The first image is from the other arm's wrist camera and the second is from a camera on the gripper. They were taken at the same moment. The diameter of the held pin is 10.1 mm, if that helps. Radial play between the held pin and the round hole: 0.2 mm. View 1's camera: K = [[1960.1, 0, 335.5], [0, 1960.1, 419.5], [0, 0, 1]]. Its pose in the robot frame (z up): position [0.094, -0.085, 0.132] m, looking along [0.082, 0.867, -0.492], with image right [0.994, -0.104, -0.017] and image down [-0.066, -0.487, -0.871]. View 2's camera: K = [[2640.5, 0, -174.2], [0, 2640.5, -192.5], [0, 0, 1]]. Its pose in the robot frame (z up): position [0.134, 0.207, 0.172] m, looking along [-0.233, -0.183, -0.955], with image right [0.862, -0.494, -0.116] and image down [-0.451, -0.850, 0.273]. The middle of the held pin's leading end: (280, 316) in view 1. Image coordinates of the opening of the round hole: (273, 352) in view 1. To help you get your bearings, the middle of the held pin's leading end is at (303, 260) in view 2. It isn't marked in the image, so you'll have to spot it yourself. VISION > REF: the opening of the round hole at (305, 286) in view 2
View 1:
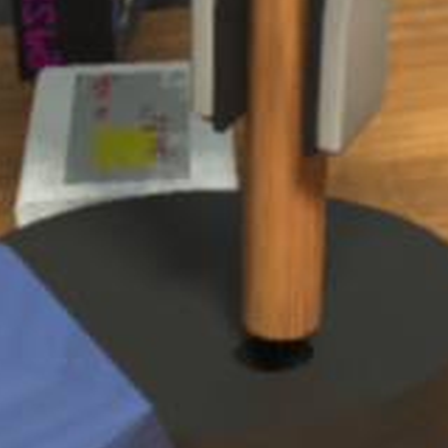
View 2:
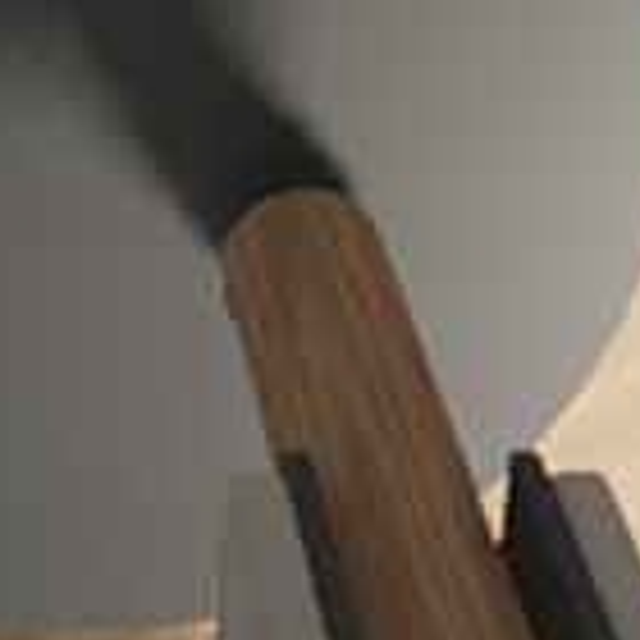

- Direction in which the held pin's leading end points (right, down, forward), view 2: [-0.01, -0.38, 0.92]

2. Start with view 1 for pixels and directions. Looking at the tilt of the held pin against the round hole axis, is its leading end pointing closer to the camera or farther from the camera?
Farther

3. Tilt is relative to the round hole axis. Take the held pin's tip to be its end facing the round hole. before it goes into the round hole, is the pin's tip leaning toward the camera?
no
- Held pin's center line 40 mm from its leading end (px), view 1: (290, 32)
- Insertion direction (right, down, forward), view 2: [0.12, -0.27, 0.96]
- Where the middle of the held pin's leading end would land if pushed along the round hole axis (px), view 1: (281, 340)
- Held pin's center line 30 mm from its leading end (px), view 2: (404, 577)
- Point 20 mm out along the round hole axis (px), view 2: (326, 445)

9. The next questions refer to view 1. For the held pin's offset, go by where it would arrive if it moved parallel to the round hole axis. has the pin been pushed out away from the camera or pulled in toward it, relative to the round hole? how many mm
pushed out away from the camera, 3.3 mm

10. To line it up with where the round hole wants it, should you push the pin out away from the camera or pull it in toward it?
Pull in
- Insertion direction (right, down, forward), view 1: [0.02, 0.87, 0.49]

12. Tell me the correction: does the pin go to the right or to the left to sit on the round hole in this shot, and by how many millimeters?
To the left, 1.0 millimeters

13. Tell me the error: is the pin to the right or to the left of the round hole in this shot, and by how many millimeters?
To the right, 1.0 millimeters
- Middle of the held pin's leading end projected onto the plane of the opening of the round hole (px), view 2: (299, 236)
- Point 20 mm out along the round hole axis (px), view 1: (267, 207)
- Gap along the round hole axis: 3.5 mm
